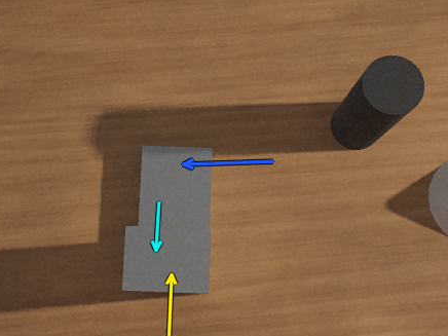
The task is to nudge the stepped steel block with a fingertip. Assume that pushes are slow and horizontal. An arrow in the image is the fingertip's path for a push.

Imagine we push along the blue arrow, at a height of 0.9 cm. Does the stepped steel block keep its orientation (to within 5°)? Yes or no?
No
